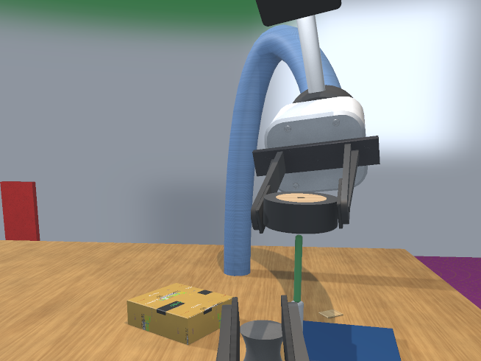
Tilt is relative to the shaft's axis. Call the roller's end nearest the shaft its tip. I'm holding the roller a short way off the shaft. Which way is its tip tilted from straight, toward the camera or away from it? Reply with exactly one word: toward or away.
away

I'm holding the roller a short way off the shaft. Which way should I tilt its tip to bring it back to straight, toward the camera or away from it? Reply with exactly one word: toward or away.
toward
